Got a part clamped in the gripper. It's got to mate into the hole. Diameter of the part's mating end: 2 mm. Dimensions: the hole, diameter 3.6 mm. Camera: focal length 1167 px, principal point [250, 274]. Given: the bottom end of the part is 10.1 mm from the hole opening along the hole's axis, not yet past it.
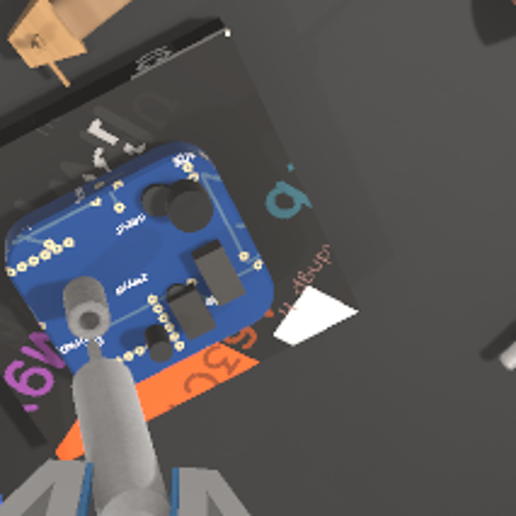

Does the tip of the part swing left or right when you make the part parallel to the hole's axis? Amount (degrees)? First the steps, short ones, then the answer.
Tip at [91, 338]
30 mm back along its center line: [115, 437]
If it were straight, that would be at [113, 442]
The difference has a component of 3.5 px right
At about 7.11 px/mm, that's 3.5 / 7.11 = 0.5 mm
Its rear end leans asin(0.5 / 30) = 1° that way, so its tip points left
Final answer: 1° right
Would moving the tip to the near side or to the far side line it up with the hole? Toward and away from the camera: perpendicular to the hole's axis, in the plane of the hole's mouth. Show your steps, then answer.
Tip at [91, 338], hole at [89, 321]
Gap along the axis ≈ 10.1 mm
Pushed straight in, it lands at [85, 309]
Its miss has a component of 13.2 px to the near side
Scale that way ≈ 5.06 px/mm
Offset = 13.2 / 5.06 = 2.6 mm
Final answer: far side
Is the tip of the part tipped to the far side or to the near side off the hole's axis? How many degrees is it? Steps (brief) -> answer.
Tip at [91, 338]
30 mm back along its center line: [115, 437]
If it were straight, that would be at [113, 442]
The difference has a component of 4.1 px to the near side
At about 5.78 px/mm, that's 4.1 / 5.78 = 0.7 mm
Its rear end leans asin(0.7 / 30) = 1° that way, so its tip points to the far side
Final answer: 1° to the far side
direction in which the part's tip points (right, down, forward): [-0.24, -0.42, 0.88]
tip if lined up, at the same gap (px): [95, 351]
